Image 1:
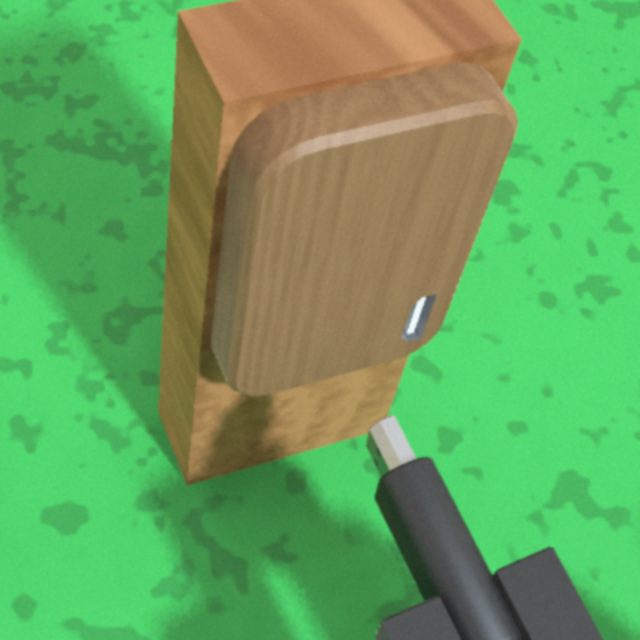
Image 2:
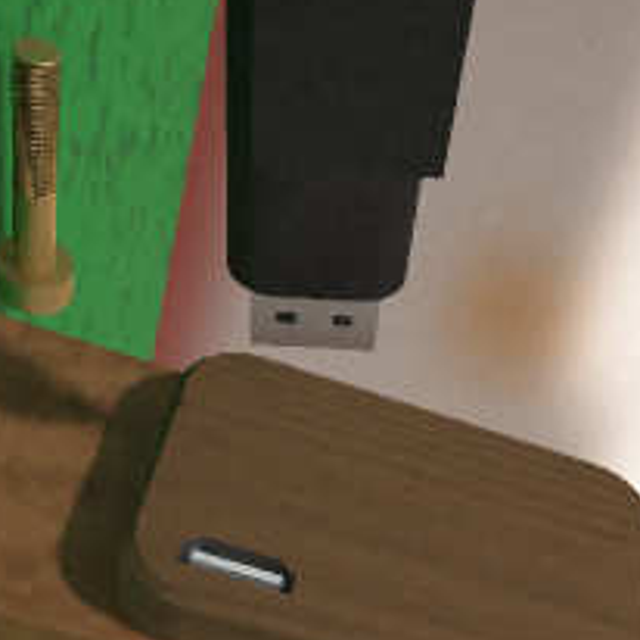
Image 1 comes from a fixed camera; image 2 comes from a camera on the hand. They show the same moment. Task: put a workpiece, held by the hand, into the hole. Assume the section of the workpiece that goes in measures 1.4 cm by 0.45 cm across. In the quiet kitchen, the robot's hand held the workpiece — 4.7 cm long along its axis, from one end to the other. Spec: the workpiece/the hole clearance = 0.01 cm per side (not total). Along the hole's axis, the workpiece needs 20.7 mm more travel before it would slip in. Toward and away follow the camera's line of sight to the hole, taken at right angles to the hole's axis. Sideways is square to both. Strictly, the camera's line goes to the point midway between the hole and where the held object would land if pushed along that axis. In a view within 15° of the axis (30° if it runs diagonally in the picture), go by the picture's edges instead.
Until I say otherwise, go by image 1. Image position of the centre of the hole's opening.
x=417, y=319
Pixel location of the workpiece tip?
x=378, y=431
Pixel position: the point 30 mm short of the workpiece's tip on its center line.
x=457, y=588
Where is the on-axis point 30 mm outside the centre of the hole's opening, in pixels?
x=491, y=451
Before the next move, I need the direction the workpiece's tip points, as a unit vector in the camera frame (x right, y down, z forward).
[-0.38, -0.85, 0.37]
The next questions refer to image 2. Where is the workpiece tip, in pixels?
x=311, y=335
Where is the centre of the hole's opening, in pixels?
x=238, y=563
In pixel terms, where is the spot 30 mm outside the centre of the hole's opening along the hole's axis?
x=291, y=372
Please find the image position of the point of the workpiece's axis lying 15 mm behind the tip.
x=320, y=219
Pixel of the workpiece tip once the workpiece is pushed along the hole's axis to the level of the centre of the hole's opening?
x=275, y=462
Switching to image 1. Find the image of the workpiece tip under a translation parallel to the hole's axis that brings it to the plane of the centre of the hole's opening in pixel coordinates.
x=332, y=339
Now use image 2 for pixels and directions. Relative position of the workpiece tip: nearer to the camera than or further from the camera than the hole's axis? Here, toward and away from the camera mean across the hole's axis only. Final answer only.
Further
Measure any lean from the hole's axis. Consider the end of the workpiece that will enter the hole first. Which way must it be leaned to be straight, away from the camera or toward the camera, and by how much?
Toward the camera, 3.9°
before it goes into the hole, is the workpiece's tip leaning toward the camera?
no
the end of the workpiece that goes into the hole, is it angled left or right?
right
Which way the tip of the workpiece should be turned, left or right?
It should be turned to the left.
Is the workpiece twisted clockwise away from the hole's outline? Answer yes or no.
No
